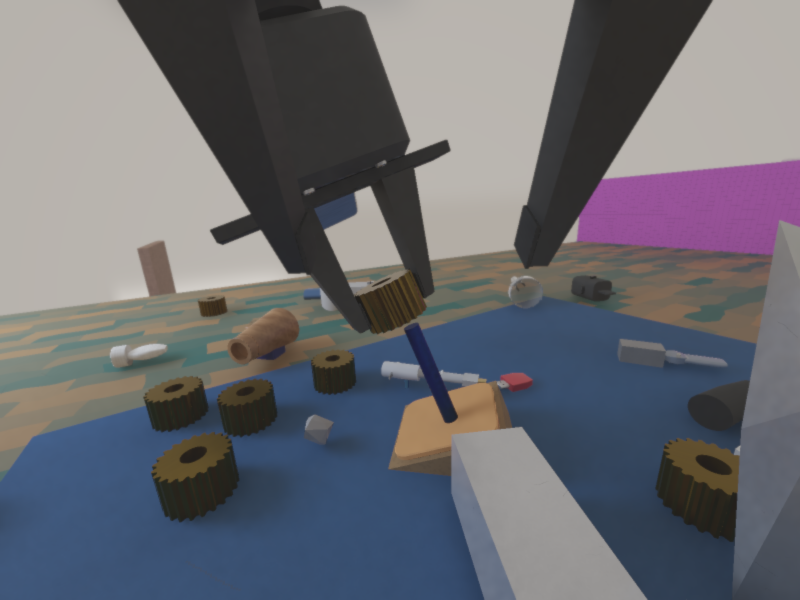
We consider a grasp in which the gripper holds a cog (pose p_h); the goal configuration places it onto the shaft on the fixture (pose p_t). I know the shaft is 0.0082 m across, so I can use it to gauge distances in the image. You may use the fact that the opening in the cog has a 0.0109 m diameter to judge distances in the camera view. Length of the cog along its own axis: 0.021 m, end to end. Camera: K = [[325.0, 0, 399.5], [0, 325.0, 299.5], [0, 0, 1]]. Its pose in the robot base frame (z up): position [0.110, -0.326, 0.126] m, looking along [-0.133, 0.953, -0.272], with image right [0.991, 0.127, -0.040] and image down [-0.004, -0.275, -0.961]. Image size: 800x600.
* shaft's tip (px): (411, 326)
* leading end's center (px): (398, 318)
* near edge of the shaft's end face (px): (412, 328)
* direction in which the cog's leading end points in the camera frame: [0.41, 0.89, 0.20]
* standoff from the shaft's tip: 5 mm
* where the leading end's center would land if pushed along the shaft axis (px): (402, 327)

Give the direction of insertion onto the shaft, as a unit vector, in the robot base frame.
[0.36, -0.02, -0.93]

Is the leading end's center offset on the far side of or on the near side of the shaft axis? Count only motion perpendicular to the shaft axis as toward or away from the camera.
far side

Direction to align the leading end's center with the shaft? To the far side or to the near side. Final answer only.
near side

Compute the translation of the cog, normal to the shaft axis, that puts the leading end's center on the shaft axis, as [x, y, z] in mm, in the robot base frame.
[4.6, -2.1, 1.8]

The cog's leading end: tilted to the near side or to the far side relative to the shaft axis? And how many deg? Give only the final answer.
0°

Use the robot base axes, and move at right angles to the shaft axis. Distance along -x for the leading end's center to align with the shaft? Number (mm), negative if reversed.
-5

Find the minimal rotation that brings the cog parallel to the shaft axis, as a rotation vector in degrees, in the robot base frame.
[-1, 1, 0]
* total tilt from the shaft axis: 2°
